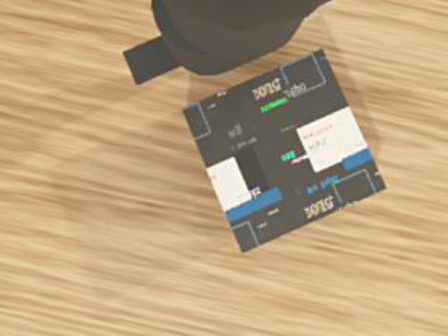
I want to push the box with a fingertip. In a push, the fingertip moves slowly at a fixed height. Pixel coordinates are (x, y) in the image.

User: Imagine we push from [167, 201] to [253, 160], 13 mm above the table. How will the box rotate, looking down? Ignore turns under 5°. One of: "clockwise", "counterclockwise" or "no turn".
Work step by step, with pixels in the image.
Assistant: In the image, it goes mostly right.
The center of mass is at [279, 148].
The push's line passes through the center of mass.
Pushing right, through the center of mass, slides it with almost no turn.
Answer: no turn
